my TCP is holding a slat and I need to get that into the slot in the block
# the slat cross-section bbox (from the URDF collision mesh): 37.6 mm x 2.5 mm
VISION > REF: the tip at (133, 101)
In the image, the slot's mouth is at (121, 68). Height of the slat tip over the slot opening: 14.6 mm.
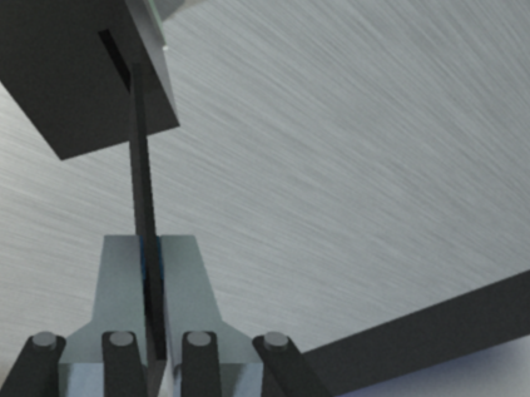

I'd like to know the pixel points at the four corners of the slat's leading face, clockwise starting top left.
(131, 62), (140, 62), (135, 134), (128, 134)
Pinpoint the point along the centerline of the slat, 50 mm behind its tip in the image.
(146, 251)
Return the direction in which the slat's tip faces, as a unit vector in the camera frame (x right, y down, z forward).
[-0.05, -0.83, 0.56]
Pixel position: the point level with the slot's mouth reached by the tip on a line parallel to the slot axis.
(127, 65)
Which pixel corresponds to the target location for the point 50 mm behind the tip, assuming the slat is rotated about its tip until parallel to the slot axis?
(160, 247)
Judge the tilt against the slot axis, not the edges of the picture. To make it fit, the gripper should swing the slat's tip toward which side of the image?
Left
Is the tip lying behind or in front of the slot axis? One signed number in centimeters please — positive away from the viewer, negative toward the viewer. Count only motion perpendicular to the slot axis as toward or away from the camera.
-0.08
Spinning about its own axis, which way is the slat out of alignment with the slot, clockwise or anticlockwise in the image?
It's out clockwise.
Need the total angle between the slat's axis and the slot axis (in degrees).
5 degrees
